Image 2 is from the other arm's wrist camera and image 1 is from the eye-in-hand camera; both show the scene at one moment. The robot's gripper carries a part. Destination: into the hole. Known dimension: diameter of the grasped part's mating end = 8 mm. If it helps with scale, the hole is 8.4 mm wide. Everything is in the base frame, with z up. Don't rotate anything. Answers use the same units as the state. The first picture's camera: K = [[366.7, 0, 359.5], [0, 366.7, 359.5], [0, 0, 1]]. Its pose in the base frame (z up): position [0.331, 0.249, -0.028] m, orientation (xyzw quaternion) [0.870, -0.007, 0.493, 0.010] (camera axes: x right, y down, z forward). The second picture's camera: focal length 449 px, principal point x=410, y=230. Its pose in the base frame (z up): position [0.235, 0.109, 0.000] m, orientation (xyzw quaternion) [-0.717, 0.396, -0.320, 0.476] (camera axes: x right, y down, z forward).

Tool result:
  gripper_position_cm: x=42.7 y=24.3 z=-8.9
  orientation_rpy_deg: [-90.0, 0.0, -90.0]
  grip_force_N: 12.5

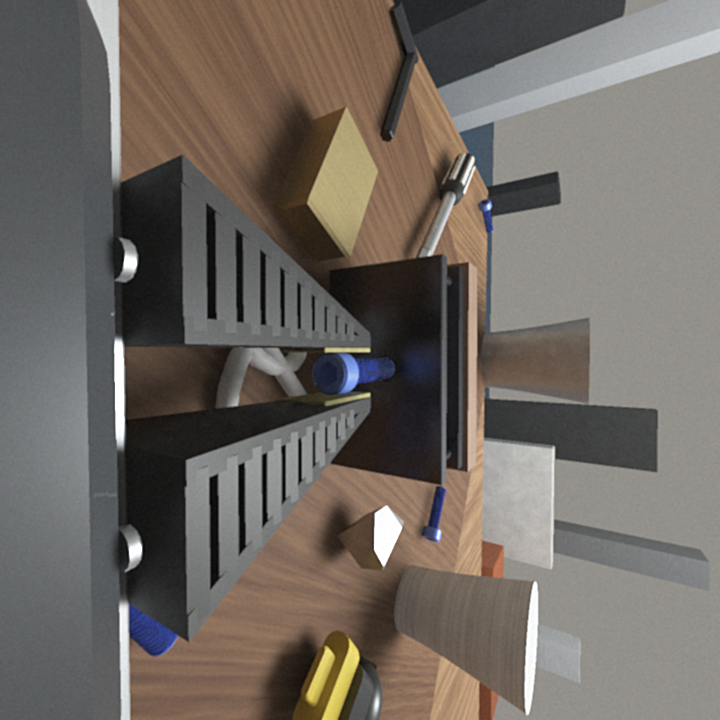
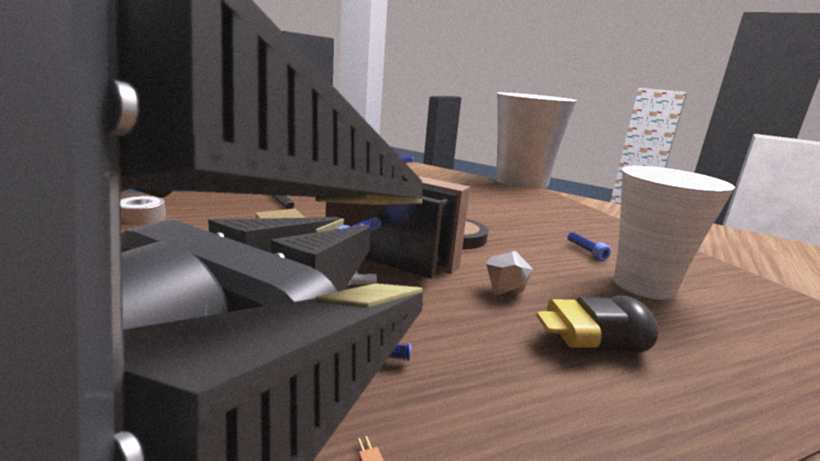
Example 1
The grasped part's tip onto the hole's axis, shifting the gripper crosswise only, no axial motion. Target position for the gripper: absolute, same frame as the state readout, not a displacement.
x=42.7 y=24.3 z=-8.9
